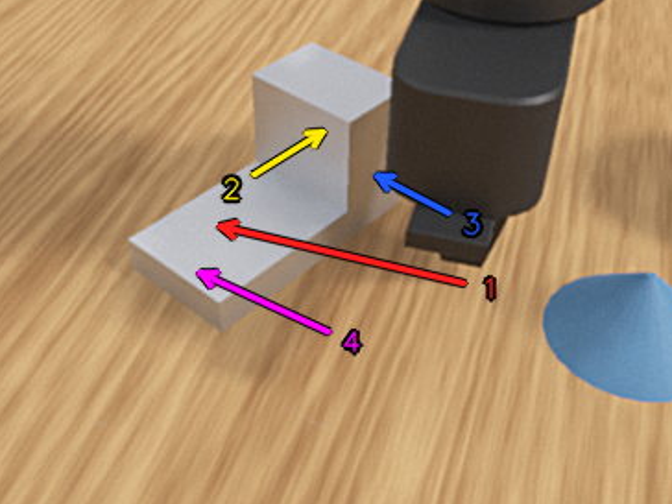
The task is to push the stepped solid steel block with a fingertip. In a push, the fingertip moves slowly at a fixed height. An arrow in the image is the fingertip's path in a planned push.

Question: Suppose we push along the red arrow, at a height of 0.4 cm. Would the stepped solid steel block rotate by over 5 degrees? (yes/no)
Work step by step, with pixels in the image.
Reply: The push goes from [464, 283] to [220, 226].
In the image, it goes mostly left.
The center of mass is at [298, 174]. Projected to the push's height, it's at [299, 206].
The push's line passes below the center of mass.
Pushing left, below the center of mass, turns it clockwise.
Answer: yes
